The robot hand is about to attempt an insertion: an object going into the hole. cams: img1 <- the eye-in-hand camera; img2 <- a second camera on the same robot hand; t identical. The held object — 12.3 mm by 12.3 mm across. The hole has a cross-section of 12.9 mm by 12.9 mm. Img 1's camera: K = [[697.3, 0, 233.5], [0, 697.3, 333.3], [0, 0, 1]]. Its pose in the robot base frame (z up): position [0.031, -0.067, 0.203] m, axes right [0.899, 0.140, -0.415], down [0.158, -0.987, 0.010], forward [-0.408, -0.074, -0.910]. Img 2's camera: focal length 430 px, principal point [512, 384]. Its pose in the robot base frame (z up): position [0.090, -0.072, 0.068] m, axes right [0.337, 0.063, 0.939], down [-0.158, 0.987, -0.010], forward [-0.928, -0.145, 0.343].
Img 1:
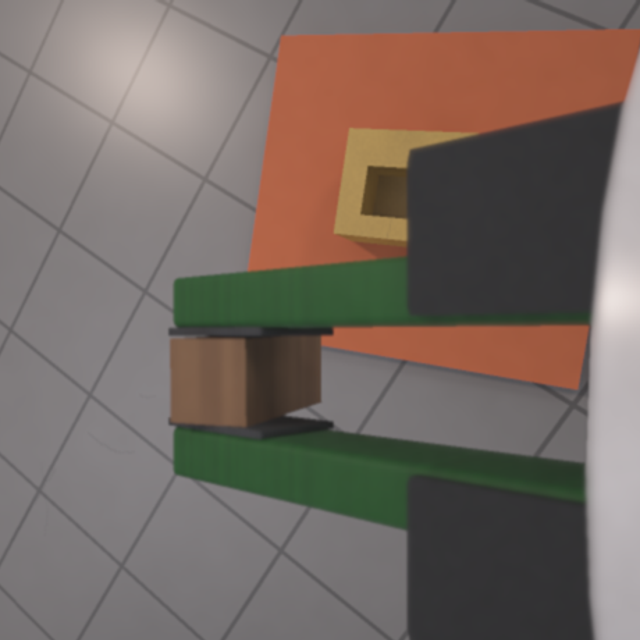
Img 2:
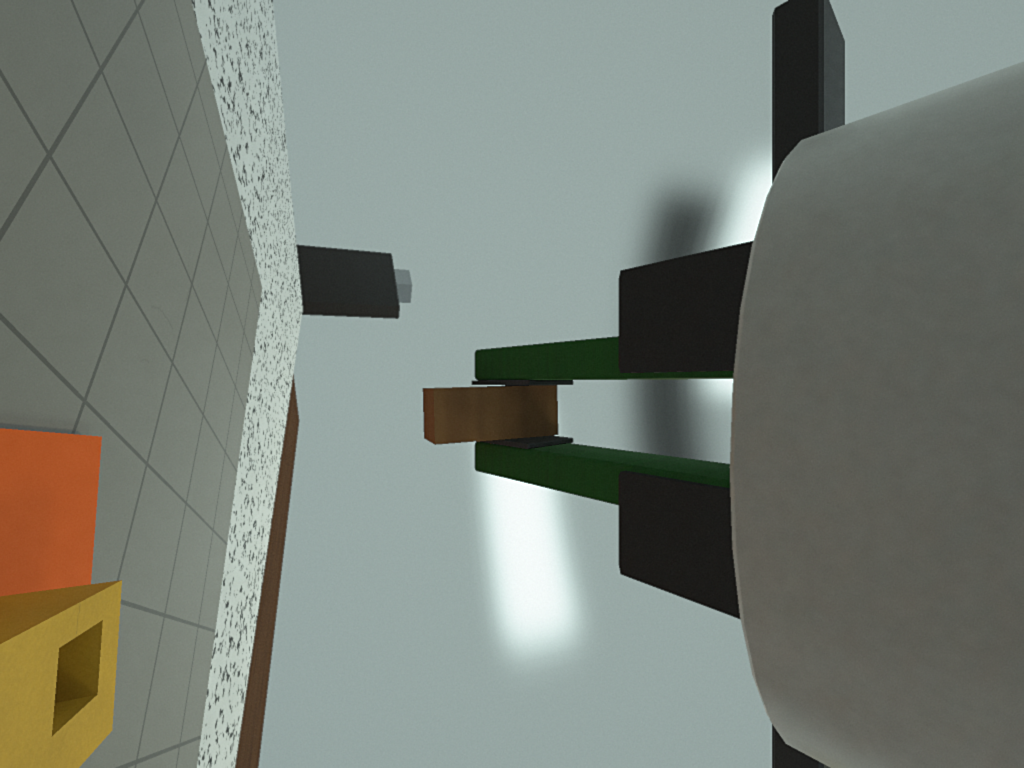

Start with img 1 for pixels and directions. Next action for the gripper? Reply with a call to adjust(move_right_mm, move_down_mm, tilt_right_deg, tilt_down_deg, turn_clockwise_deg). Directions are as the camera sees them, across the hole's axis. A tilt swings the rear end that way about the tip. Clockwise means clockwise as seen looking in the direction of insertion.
adjust(4.9, -42.1, 3, -1, 9)
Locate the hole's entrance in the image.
[388, 192]
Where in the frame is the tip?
[289, 367]
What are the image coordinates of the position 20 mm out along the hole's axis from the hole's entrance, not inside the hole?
[369, 177]
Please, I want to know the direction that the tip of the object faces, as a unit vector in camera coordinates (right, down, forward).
[0.46, -0.02, 0.89]
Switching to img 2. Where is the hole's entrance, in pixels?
[79, 672]
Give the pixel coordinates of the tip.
[428, 414]
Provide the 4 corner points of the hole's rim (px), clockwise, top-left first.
[59, 648], [102, 619], [97, 694], [51, 736]
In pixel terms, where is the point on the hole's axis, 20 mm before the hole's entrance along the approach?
[215, 647]
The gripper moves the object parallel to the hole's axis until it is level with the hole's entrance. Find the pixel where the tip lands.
[93, 426]
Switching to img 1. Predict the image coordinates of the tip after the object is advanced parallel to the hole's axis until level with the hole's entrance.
[369, 354]
